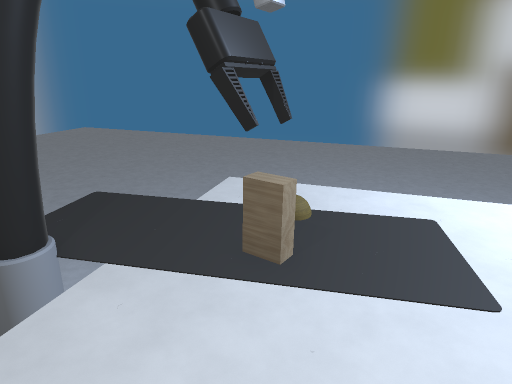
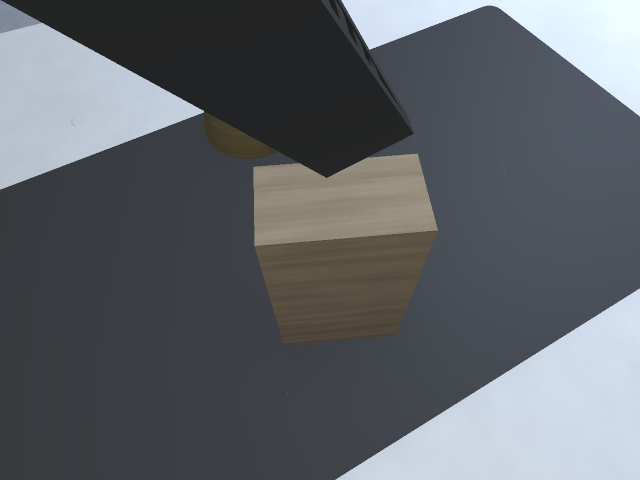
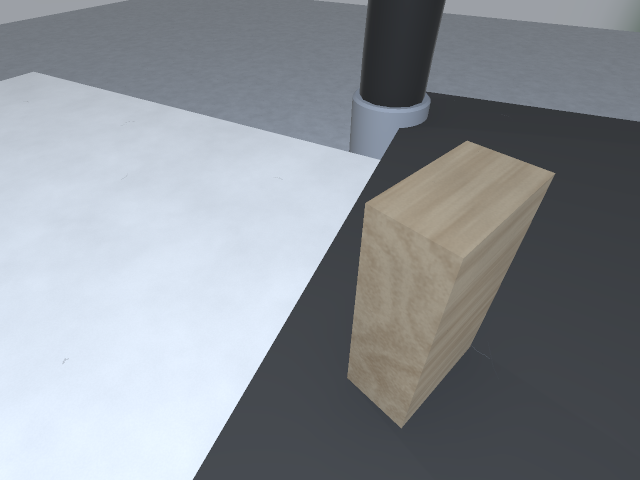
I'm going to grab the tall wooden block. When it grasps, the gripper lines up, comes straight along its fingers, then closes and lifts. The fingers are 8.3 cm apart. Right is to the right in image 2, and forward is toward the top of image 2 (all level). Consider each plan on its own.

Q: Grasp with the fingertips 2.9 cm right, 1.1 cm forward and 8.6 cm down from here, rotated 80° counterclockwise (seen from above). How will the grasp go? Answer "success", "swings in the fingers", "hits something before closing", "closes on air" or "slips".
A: hits something before closing

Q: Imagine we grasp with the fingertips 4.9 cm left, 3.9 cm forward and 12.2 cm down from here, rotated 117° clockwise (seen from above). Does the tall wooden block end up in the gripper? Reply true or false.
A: false

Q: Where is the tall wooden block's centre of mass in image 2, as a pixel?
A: [338, 267]

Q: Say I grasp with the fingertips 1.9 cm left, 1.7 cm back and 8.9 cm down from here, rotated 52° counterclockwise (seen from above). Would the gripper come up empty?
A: Yes.

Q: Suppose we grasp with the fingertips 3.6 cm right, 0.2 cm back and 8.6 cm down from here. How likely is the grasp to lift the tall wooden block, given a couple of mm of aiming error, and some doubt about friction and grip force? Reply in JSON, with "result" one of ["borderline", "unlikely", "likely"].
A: {"result": "likely"}
